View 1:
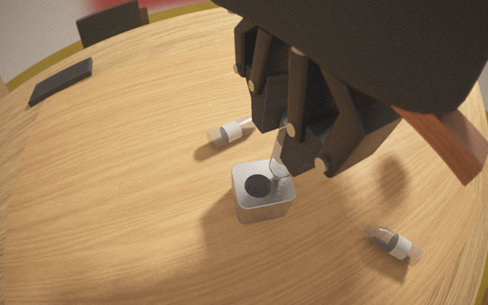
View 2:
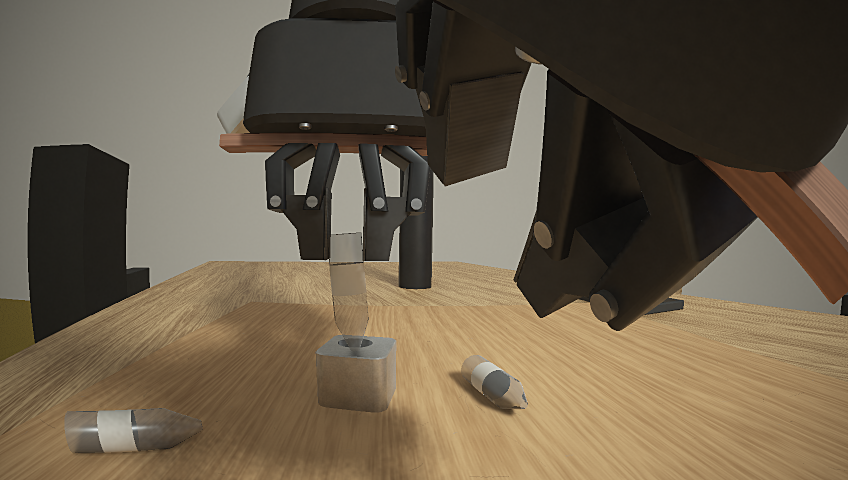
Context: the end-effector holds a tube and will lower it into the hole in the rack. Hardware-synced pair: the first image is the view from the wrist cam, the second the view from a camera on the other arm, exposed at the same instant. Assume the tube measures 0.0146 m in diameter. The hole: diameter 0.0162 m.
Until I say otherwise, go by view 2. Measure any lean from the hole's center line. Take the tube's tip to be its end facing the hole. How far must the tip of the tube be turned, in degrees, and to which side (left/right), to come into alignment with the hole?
5 degrees, left
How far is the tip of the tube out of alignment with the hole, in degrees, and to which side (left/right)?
5 degrees, right
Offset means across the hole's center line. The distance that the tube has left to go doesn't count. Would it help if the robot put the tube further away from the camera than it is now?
Yes
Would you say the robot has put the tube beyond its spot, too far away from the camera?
No
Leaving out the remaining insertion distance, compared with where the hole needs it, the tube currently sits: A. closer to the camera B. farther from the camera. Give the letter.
A
